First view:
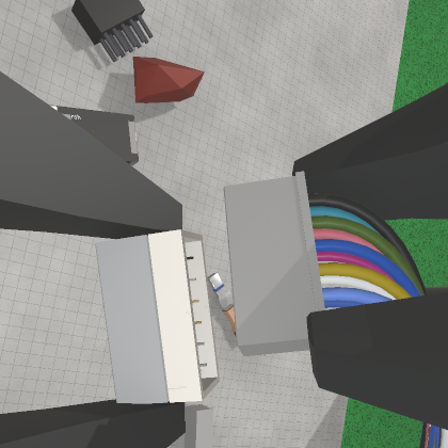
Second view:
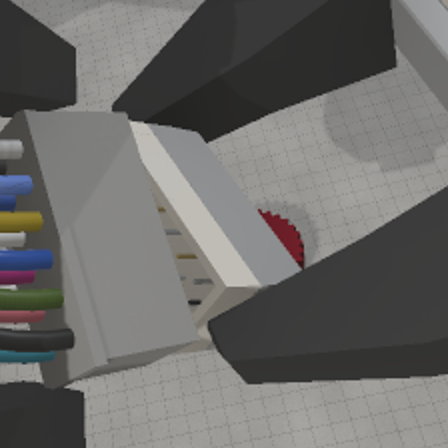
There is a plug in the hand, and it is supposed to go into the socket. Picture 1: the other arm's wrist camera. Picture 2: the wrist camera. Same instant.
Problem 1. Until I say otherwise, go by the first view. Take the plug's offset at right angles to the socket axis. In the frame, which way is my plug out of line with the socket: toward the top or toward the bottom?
top
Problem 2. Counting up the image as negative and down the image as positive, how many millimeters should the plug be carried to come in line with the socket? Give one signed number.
+9 mm
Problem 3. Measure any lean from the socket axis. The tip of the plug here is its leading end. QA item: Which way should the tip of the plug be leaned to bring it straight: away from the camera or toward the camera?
The tip should be leaned 7° away from the camera.
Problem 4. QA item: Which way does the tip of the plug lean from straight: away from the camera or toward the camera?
The tip leans 7° toward the camera.
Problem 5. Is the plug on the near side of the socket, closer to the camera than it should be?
Yes
